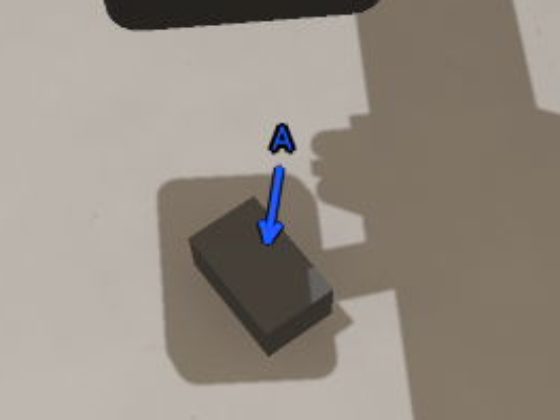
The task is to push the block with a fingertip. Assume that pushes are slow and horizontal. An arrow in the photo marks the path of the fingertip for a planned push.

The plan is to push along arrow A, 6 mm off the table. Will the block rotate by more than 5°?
Yes.
